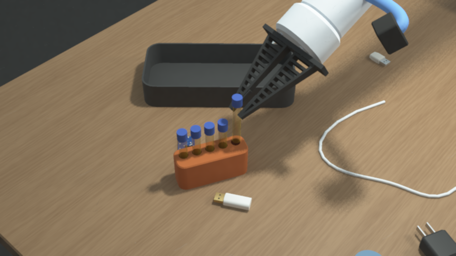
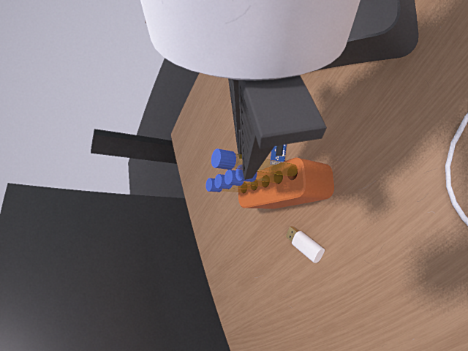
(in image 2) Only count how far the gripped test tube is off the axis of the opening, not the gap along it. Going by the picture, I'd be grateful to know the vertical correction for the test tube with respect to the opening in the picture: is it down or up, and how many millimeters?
Down, 2.4 mm
